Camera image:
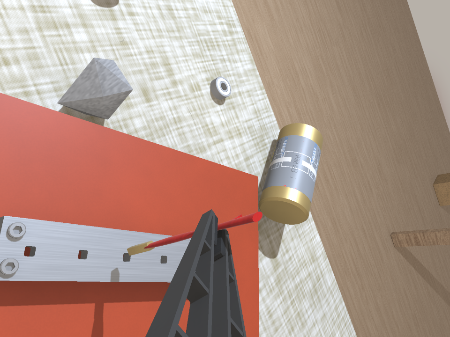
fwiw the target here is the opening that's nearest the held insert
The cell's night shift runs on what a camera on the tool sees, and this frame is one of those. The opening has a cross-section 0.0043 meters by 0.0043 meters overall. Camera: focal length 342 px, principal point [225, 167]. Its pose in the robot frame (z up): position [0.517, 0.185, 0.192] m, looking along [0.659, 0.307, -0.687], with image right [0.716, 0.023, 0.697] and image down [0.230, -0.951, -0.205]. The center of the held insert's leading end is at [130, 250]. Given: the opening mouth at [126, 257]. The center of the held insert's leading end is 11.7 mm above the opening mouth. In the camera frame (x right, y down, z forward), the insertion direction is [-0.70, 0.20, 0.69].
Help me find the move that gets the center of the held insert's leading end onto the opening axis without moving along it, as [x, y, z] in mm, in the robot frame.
[4.6, -2.5, 0.0]
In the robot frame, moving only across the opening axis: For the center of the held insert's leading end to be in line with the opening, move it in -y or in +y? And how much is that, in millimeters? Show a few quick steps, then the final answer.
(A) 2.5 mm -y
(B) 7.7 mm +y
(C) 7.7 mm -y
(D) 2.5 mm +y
Move down in the image ≈ 3.0 mm, along [0.11, -0.99, 0.00]
Move away from the camera ≈ 4.3 mm, along [0.99, 0.11, 0.00]
y: 3.0 × -0.99 + 4.3 × 0.11 = -2.5 mm
=> A
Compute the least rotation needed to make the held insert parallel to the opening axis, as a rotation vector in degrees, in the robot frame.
[8, -6, 0]
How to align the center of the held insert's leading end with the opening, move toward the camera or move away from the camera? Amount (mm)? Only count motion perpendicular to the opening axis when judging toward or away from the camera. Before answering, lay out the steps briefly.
Leading end at [130, 250], opening at [126, 257]
Gap along the axis ≈ 11.7 mm
Pushed straight in, it lands at [119, 251]
Its miss has a component of 7.7 px toward the camera
Scale that way ≈ 1.8 px/mm
Offset = 7.7 / 1.8 = 4.3 mm
=> away, 4.3 mm
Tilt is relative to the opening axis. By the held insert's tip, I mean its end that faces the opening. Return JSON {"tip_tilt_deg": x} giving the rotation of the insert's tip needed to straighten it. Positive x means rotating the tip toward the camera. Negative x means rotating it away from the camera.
{"tip_tilt_deg": -7}
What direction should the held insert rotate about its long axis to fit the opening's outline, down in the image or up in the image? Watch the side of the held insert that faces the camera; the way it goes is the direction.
up
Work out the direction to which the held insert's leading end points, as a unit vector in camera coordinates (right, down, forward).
[-0.77, 0.30, 0.57]
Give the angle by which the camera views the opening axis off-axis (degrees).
29°
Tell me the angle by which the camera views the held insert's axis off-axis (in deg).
37°
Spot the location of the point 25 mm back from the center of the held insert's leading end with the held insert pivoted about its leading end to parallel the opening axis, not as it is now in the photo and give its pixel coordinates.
[160, 248]
